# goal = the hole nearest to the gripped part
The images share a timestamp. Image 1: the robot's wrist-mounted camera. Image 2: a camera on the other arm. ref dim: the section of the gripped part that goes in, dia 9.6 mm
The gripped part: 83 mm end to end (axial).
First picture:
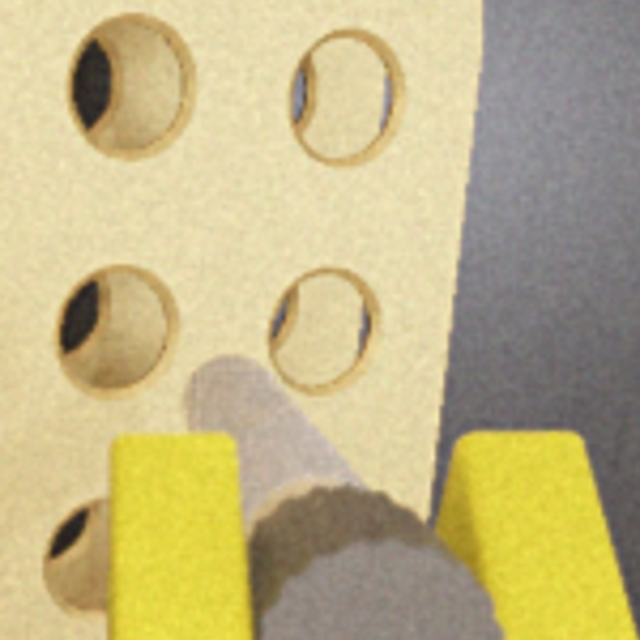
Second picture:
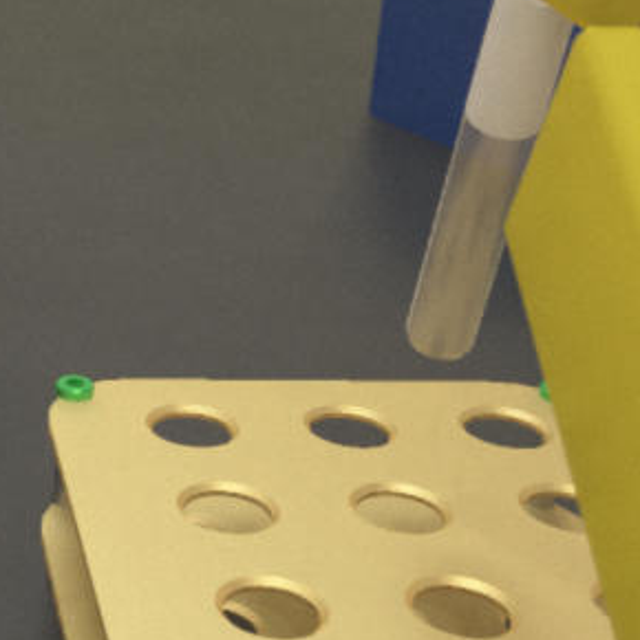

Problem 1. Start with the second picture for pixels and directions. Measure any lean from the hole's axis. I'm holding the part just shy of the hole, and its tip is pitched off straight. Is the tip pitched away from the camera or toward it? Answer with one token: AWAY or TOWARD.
AWAY
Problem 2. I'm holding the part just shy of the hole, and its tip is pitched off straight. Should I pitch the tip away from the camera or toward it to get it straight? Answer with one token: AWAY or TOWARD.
TOWARD
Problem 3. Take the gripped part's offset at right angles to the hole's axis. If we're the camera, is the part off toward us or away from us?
away from us
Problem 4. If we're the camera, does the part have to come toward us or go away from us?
toward us
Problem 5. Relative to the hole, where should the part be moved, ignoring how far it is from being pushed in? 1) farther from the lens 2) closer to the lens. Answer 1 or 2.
2
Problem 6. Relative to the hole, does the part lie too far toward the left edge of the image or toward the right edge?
It lies too far toward the right edge.
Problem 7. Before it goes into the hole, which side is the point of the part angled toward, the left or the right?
It's angled toward the left.
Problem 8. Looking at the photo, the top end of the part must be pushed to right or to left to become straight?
left
